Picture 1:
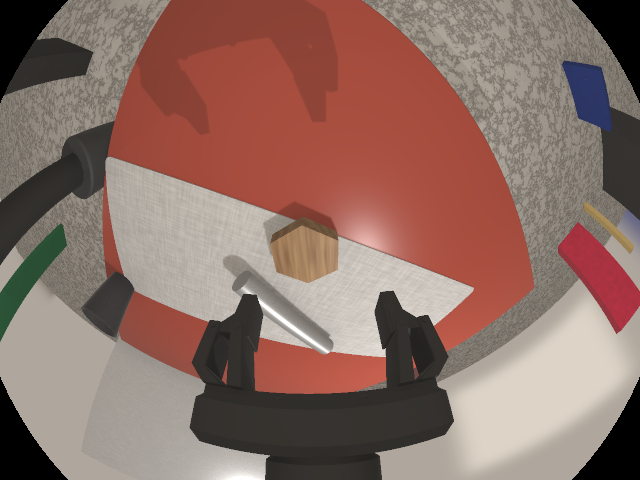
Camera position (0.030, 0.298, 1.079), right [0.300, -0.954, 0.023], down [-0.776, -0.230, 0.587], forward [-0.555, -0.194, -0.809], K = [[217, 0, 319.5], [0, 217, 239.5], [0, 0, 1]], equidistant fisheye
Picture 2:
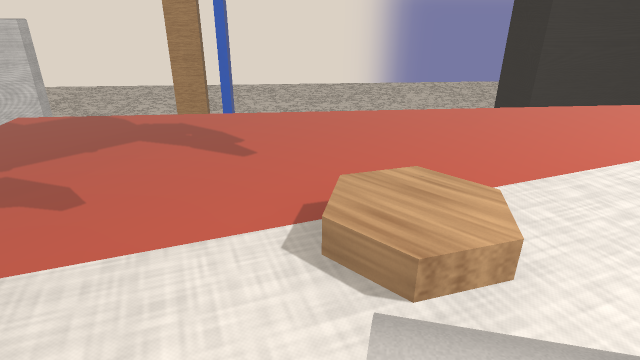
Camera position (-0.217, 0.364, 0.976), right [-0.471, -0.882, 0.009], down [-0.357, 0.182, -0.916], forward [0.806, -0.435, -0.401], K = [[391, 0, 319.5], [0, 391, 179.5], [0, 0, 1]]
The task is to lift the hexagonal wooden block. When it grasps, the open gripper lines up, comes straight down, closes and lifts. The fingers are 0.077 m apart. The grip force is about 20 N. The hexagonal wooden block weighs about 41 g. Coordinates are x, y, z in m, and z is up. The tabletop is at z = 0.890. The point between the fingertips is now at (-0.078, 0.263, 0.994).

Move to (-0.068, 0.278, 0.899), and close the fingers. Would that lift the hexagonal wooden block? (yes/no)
no
